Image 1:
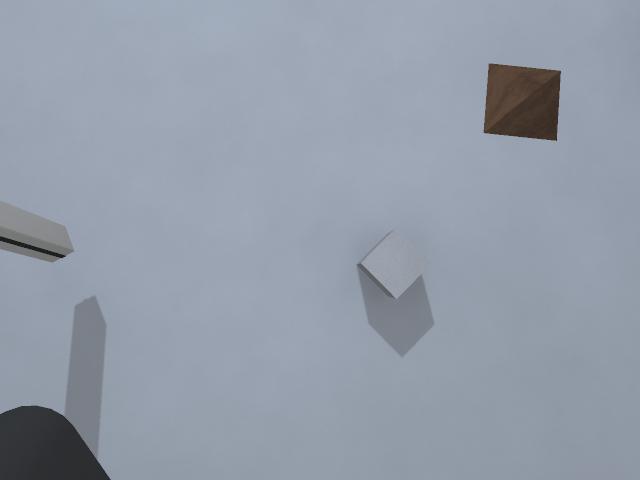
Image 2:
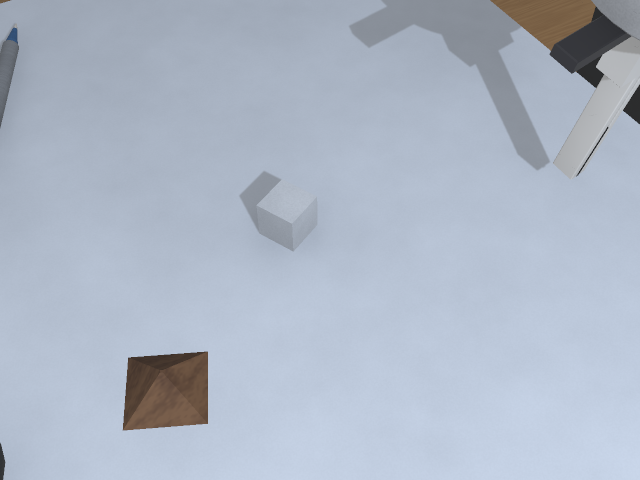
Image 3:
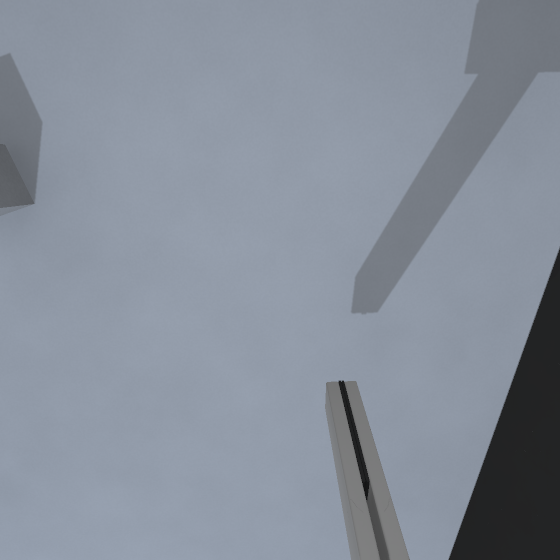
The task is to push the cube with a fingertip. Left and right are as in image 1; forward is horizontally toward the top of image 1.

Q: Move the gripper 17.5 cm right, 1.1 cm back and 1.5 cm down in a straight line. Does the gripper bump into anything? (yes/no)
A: yes
